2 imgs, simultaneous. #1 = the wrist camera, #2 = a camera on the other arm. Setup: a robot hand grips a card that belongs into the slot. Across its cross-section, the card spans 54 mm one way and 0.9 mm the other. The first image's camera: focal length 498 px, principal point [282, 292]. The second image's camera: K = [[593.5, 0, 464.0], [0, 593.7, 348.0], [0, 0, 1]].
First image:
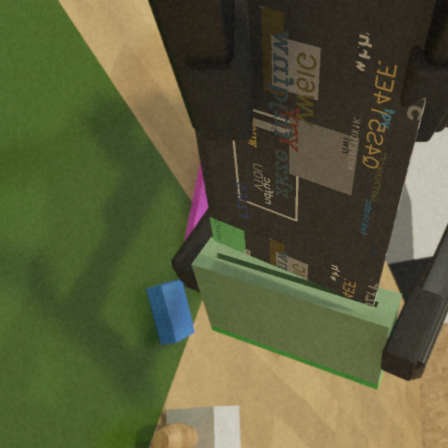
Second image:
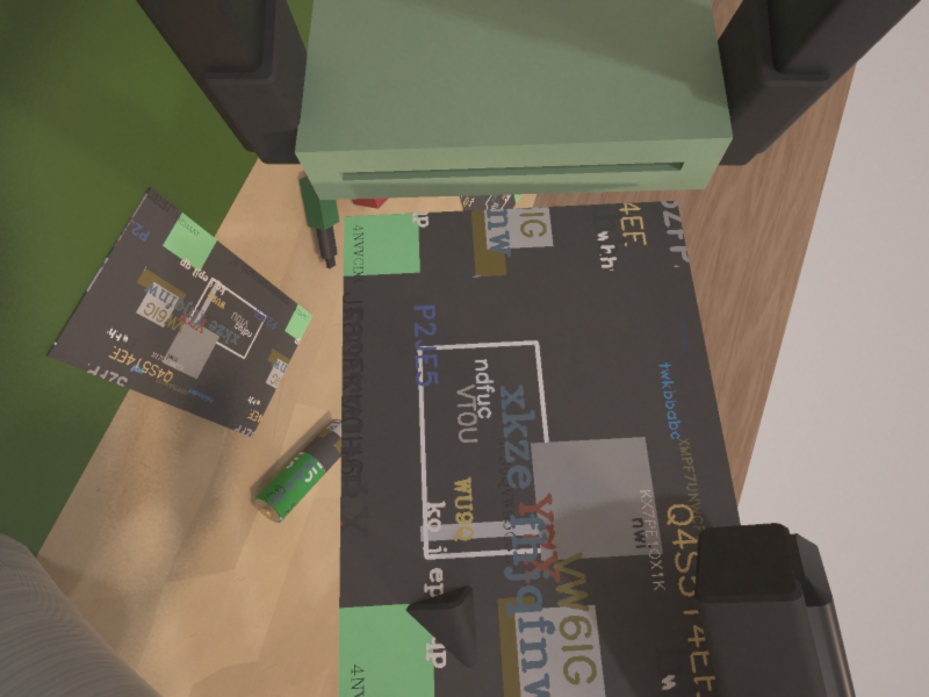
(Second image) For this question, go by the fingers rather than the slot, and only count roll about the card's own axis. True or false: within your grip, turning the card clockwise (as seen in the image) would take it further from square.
True
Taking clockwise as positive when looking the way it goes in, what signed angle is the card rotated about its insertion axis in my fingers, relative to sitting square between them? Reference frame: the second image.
28°
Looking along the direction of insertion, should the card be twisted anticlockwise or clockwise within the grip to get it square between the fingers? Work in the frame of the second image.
anticlockwise
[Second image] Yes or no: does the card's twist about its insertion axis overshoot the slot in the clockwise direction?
Yes
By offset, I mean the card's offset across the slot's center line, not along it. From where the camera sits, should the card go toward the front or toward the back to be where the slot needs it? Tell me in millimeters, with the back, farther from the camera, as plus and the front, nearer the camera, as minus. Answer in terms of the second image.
-2.1 mm
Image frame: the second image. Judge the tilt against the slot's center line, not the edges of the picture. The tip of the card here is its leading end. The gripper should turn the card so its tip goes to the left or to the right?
So the tip goes to the right.
